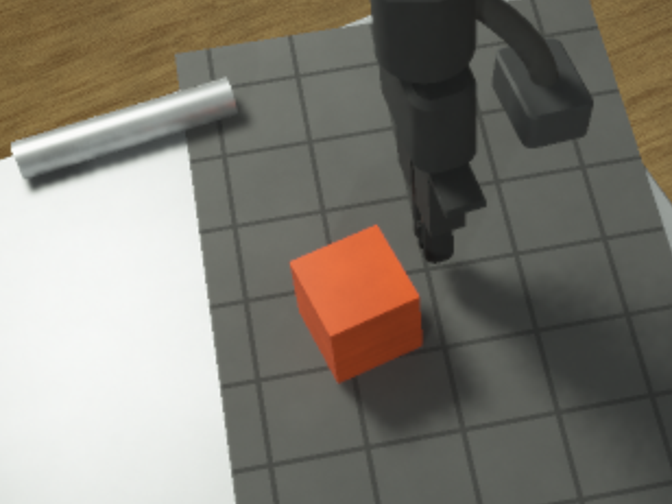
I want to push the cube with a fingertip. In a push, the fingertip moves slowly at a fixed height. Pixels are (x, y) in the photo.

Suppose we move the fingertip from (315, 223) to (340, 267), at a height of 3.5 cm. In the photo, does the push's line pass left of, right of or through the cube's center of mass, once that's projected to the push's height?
Through it

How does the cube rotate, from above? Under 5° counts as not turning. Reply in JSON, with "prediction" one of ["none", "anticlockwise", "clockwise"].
{"prediction": "none"}
